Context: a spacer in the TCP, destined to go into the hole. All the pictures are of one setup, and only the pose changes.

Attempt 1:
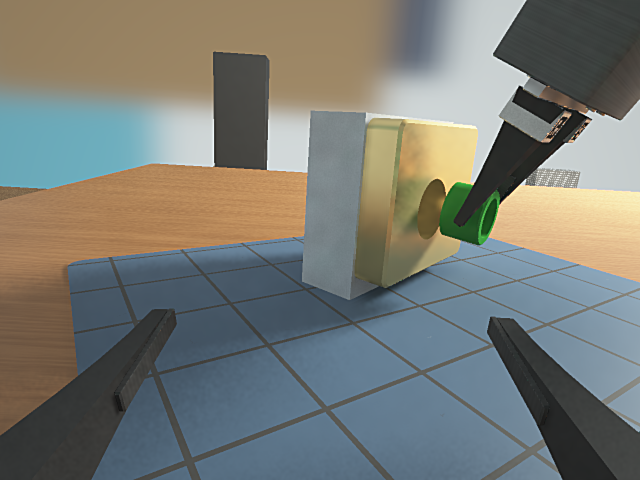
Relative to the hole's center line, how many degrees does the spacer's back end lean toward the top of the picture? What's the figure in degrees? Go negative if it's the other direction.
-4
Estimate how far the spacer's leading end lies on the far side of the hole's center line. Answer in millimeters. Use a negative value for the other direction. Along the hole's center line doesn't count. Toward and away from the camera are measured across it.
12.3

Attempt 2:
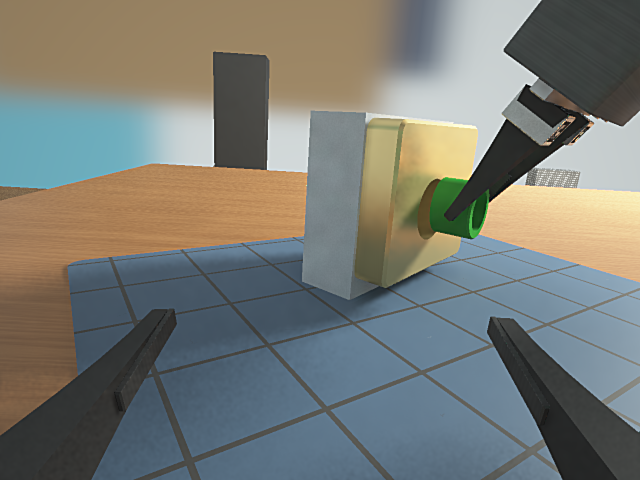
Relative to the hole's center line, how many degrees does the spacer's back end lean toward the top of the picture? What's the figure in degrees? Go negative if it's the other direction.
0
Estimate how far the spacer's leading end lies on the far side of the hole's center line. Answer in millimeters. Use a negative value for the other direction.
6.4

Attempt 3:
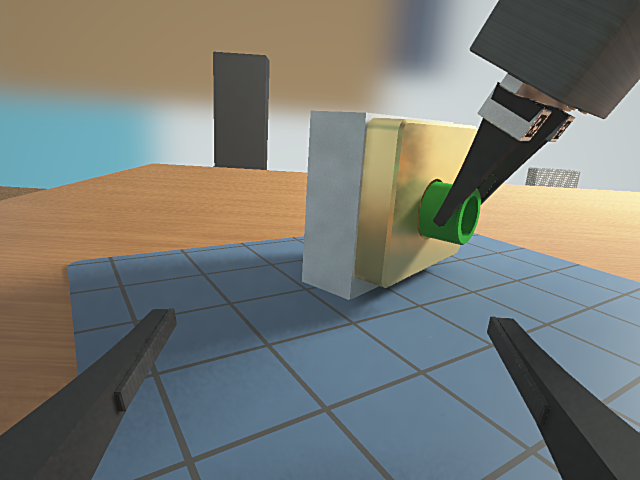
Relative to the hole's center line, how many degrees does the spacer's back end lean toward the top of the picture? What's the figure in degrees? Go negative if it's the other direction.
0
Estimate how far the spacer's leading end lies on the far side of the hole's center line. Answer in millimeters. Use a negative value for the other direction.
0.0

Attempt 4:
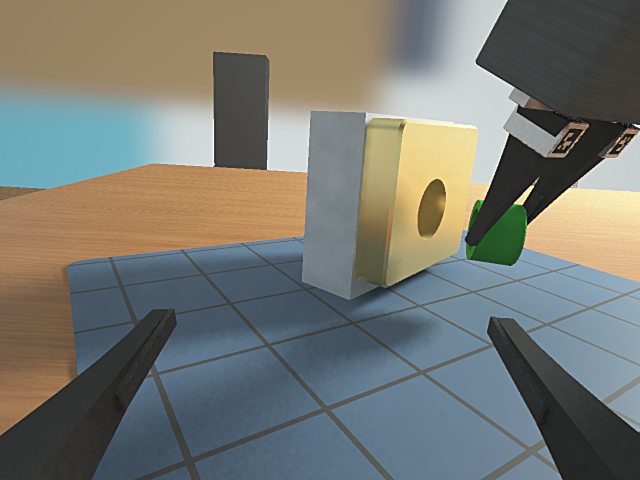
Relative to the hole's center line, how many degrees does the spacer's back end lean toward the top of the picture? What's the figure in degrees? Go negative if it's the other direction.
4
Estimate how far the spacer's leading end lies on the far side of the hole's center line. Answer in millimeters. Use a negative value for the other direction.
-5.0

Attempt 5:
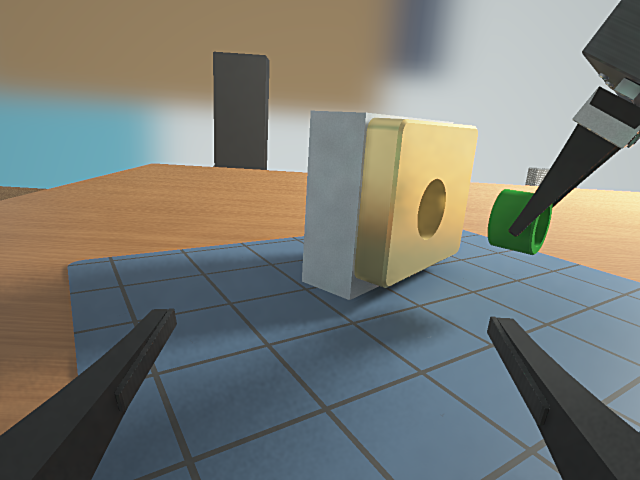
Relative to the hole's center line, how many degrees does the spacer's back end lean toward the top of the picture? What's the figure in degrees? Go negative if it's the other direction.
-1
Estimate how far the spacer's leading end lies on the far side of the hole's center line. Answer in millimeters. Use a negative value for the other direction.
17.9

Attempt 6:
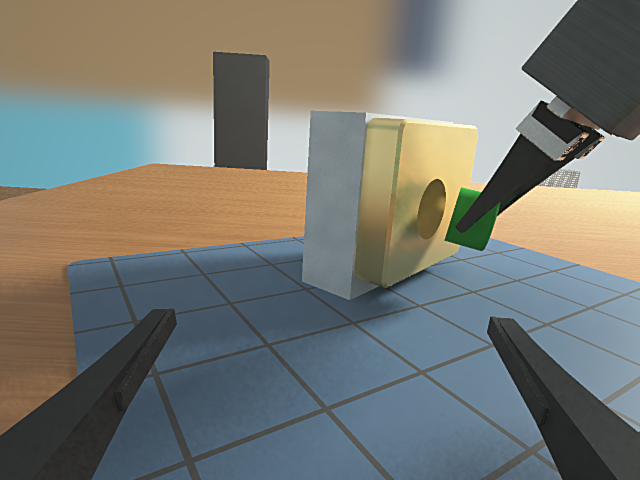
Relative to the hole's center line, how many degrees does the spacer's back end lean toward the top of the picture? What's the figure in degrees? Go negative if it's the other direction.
-4
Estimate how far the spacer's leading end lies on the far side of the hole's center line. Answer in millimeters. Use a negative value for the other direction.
9.2

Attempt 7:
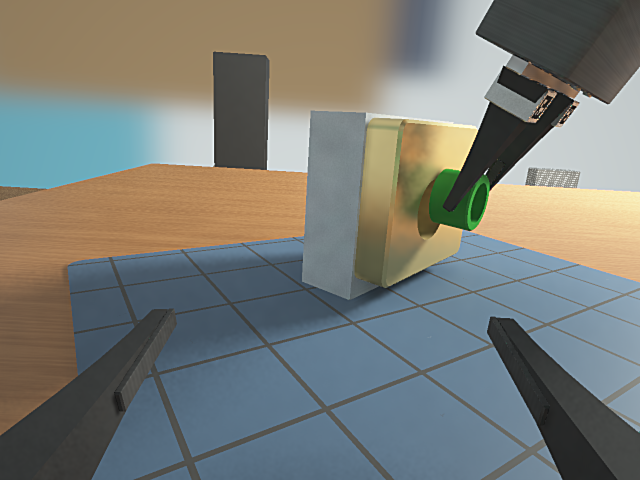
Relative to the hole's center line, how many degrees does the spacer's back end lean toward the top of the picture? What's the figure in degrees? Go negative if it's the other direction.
-2
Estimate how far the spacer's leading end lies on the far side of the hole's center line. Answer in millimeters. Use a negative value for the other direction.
8.4

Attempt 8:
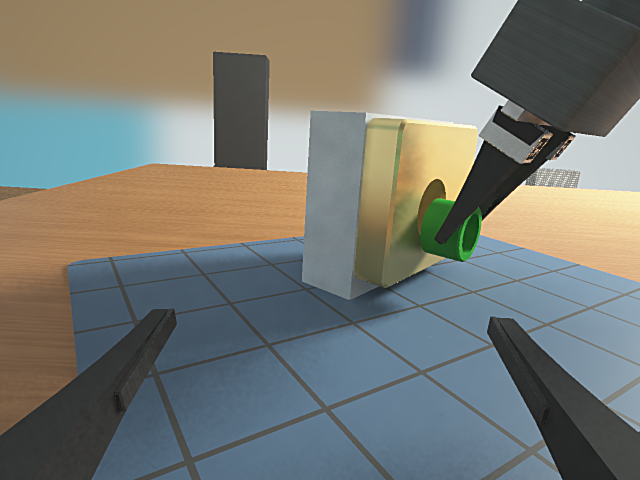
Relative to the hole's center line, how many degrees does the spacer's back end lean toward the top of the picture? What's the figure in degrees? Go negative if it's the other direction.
0
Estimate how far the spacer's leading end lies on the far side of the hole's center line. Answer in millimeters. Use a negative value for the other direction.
1.8
